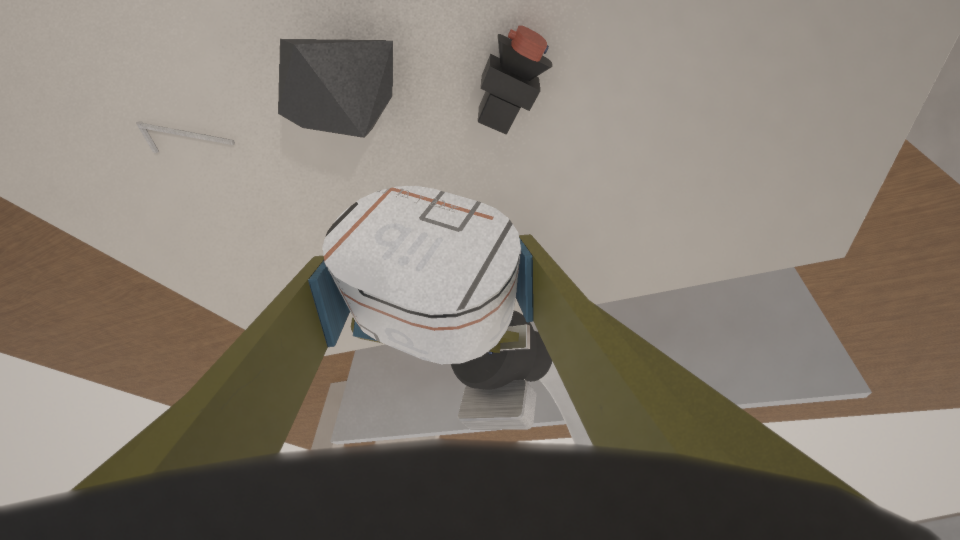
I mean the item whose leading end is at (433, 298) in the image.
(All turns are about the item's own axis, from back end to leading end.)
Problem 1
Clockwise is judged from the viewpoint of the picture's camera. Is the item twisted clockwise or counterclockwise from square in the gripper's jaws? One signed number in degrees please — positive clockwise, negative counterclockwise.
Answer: 32

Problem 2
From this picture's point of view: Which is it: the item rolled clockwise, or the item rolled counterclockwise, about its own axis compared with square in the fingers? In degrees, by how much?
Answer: clockwise, 32°

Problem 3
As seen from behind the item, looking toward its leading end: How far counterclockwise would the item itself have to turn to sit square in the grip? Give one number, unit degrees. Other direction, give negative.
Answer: 32
